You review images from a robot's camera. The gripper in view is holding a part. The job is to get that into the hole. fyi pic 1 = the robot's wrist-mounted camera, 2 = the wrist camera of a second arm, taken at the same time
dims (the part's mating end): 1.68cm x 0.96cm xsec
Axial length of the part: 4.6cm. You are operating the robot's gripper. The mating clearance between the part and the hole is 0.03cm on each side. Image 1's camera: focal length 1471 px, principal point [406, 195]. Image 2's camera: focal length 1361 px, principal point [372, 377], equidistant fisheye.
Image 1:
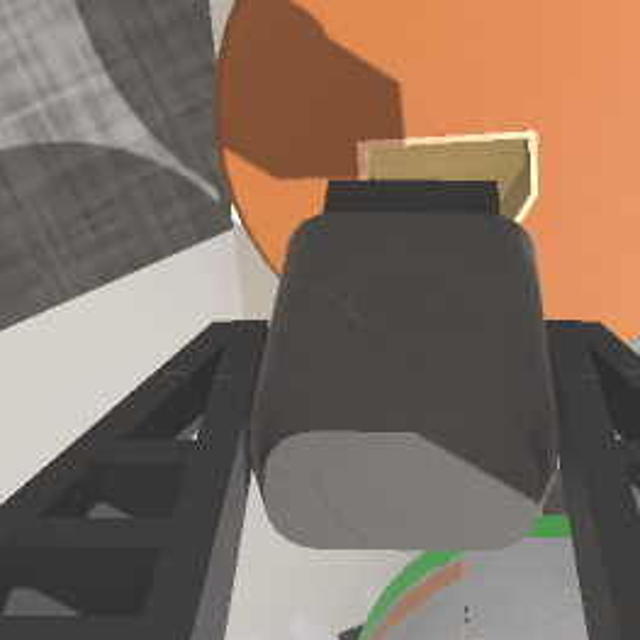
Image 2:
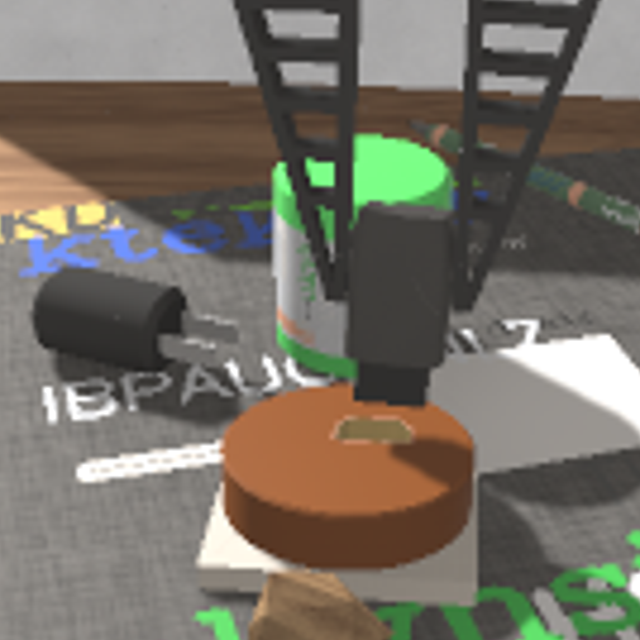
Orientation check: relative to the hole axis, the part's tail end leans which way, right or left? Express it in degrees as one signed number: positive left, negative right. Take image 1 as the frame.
1.4

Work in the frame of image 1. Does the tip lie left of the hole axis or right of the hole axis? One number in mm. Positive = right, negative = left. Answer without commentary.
-3.9

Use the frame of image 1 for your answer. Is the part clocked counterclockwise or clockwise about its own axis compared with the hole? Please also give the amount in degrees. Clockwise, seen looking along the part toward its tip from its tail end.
clockwise, 3.6°

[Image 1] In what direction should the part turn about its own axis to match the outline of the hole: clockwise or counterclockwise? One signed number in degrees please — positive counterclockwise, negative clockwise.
3.6

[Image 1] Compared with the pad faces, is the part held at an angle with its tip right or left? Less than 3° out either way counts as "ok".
ok

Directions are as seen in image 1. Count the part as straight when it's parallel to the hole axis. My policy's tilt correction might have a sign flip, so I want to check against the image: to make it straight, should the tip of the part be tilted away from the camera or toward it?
The tip should be tilted away from the camera.

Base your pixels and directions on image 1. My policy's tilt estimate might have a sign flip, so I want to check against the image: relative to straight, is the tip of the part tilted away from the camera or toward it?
The tip is tilted toward the camera.

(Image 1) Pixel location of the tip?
[412, 222]

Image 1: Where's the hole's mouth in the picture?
[449, 188]

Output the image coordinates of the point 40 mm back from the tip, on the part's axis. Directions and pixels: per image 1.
[403, 448]

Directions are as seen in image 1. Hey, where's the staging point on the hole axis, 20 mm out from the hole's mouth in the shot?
[454, 256]

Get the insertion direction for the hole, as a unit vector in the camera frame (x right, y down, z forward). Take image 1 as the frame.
[0.00, -0.32, 0.95]

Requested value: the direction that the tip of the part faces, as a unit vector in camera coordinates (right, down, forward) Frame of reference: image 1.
[0.02, -0.41, 0.91]

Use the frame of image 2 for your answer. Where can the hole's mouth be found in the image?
[373, 430]

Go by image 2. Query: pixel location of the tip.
[391, 397]

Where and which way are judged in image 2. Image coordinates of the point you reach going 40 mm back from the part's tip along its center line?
[403, 234]

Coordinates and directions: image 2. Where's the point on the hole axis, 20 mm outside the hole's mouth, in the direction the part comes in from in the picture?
[376, 355]

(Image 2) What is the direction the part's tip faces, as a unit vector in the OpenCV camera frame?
[-0.06, 0.92, 0.38]

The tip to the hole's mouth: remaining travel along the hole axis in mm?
8.9 mm

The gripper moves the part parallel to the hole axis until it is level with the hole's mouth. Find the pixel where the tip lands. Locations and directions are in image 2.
[390, 430]

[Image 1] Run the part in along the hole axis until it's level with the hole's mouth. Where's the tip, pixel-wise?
[412, 194]

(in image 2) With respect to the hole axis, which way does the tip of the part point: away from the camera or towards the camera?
towards
